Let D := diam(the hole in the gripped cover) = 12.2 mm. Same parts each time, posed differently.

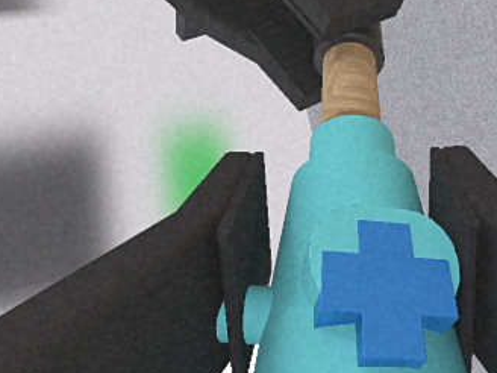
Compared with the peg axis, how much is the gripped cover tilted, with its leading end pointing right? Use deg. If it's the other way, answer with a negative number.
0
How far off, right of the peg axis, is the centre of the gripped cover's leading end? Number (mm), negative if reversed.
0.0
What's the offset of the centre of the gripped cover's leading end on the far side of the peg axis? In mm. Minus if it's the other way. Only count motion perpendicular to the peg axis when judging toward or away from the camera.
0.0
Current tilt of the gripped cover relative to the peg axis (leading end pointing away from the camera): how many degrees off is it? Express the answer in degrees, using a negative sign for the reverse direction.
0
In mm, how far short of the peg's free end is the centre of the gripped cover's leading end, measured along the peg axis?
2.9 mm

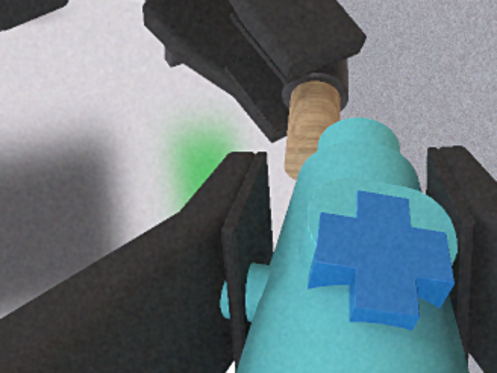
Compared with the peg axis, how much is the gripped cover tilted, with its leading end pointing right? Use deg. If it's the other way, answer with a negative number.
3
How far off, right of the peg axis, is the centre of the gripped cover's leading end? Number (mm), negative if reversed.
9.3
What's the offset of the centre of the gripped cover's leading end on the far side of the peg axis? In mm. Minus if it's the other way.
-9.1
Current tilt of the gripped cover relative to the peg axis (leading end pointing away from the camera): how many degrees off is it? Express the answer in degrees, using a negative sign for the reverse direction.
9
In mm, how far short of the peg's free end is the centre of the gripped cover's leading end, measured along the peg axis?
2.3 mm

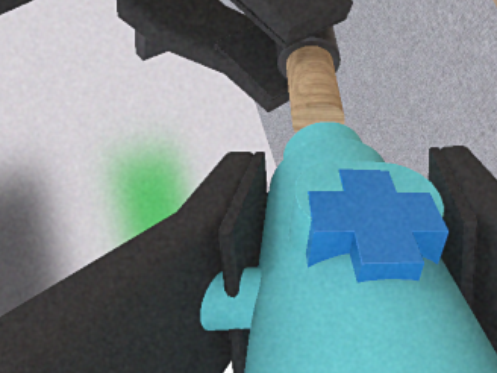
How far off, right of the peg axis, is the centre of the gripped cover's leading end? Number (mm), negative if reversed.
0.0
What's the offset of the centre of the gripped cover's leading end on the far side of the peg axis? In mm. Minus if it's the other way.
-5.1
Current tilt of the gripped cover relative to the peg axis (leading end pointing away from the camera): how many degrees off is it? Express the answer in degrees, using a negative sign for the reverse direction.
16
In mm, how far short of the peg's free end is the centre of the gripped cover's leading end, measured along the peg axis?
13.5 mm

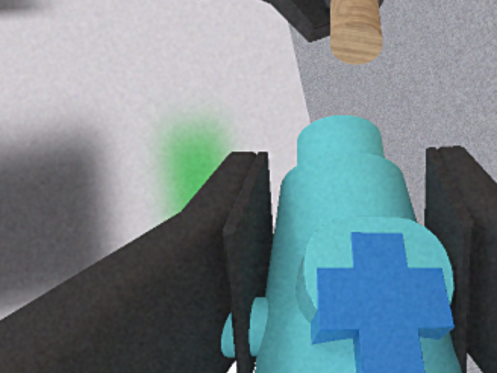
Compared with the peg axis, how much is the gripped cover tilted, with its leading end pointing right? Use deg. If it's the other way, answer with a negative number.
-3
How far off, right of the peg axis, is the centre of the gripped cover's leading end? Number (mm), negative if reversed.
-4.1
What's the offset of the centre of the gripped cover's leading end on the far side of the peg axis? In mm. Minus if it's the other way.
2.7
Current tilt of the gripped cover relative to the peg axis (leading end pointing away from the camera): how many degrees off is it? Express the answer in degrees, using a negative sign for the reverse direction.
-4
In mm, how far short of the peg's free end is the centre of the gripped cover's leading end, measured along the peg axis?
25.2 mm

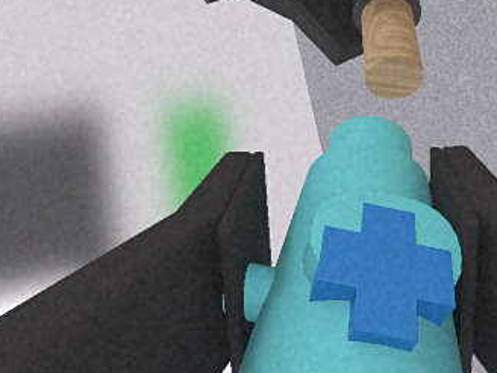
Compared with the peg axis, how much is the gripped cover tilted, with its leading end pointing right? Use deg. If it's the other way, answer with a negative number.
6
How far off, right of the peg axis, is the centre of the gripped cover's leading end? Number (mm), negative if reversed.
-6.0
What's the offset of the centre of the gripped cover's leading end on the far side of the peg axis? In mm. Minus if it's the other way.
5.2
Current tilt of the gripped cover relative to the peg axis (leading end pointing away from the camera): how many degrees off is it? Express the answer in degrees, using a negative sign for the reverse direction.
9
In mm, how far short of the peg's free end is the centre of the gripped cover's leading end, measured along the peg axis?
12.0 mm

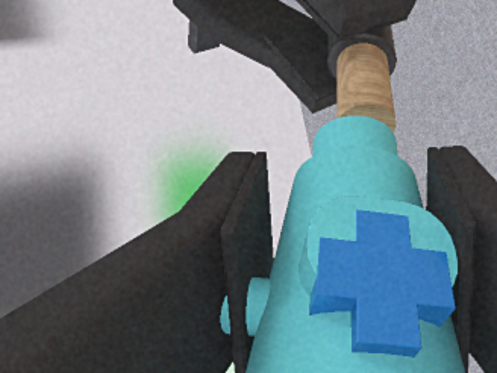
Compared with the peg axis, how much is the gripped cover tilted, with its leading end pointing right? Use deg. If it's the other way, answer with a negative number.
2
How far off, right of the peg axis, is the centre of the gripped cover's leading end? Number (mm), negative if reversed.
-2.4
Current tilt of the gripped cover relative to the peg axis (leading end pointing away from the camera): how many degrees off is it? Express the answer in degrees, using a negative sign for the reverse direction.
0
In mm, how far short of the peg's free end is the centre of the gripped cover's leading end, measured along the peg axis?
4.8 mm

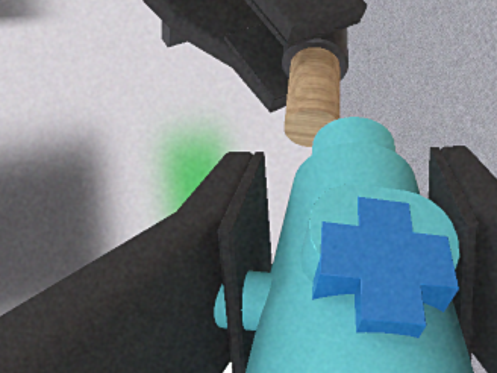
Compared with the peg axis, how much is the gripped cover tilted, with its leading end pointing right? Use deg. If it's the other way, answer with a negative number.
1
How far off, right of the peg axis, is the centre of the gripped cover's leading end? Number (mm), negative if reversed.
8.4
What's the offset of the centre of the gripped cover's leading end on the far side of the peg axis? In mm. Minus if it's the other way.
-3.8
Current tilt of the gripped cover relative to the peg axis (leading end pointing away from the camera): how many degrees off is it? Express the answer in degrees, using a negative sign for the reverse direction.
6
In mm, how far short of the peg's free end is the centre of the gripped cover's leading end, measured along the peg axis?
7.9 mm

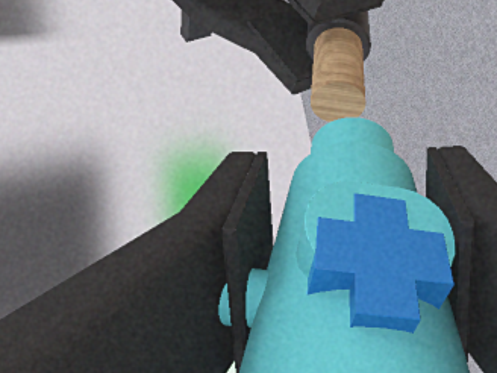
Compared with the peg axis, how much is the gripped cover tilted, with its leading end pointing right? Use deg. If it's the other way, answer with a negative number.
1
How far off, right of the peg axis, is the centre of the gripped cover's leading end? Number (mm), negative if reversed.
2.8
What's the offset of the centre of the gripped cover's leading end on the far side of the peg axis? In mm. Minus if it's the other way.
0.0
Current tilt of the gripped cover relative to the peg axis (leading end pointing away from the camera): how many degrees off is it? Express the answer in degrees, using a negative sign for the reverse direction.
5
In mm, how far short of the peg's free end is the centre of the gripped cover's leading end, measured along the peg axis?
12.7 mm
